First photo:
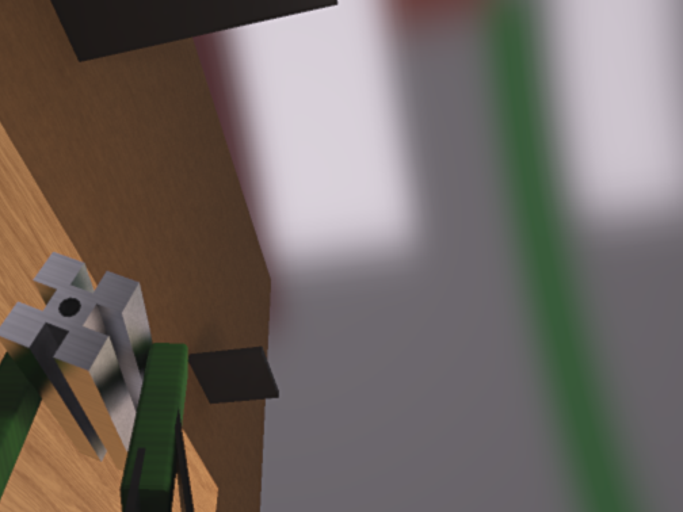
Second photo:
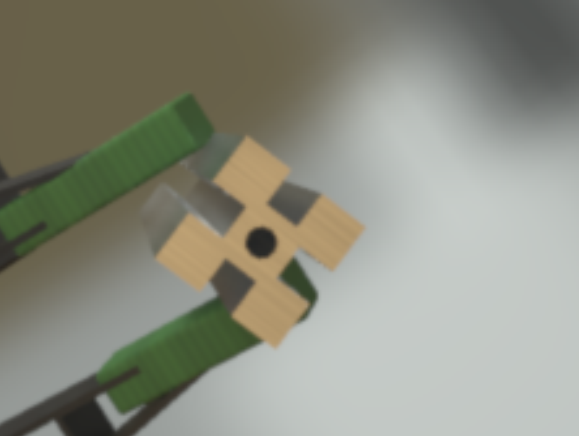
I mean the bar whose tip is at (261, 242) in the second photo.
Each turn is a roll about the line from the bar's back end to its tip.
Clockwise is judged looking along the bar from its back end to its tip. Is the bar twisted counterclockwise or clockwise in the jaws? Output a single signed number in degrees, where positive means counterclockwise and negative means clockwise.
-20
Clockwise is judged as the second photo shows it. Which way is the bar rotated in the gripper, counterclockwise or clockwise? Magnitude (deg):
20° counterclockwise
